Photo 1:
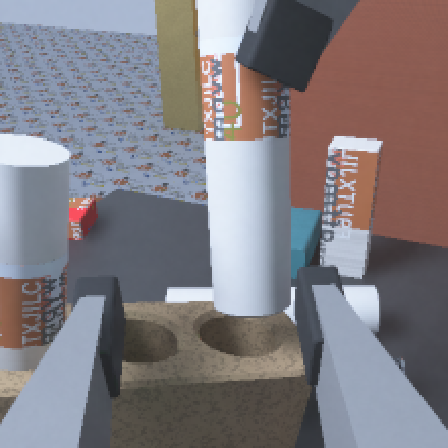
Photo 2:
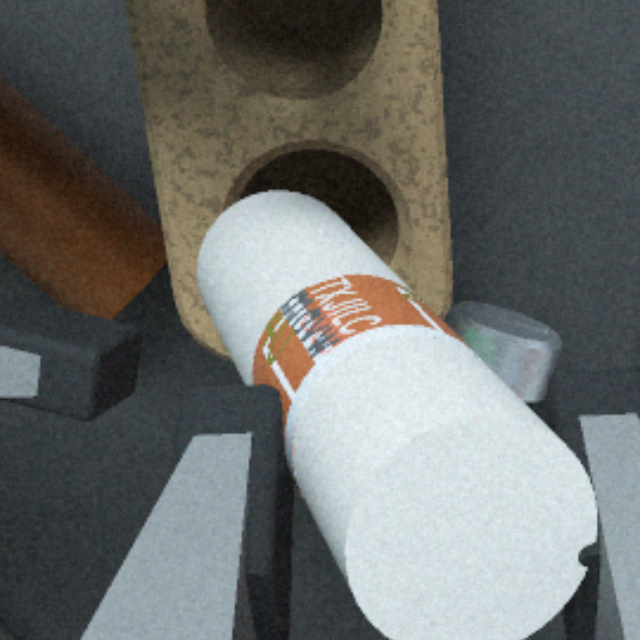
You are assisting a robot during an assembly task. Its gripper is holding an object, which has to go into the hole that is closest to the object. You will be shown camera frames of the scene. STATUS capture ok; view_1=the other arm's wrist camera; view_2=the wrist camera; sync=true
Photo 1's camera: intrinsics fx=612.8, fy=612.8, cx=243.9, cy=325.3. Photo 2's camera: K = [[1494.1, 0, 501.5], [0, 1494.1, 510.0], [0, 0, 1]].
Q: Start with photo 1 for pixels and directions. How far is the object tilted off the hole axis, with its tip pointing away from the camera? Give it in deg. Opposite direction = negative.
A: -10
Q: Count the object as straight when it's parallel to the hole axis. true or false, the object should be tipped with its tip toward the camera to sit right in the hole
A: false
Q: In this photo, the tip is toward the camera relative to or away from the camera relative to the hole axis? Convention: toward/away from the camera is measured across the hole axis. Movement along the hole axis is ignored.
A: toward
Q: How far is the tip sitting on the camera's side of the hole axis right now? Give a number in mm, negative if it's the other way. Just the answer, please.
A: 4.7
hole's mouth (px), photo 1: [238, 331]
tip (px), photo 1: [252, 306]
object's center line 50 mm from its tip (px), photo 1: [247, 132]
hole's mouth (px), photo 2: [317, 233]
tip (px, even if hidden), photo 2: [277, 270]
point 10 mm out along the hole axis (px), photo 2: [314, 258]
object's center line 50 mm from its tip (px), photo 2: [354, 376]
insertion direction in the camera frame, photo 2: [-0.07, -0.53, 0.84]
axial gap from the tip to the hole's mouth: 12.4 mm
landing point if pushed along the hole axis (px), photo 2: [282, 237]
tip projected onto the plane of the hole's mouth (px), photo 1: [245, 340]
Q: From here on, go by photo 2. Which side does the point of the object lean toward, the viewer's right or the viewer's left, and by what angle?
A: The viewer's left, 12°
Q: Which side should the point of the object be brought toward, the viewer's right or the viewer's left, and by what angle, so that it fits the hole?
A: The viewer's right, 12°
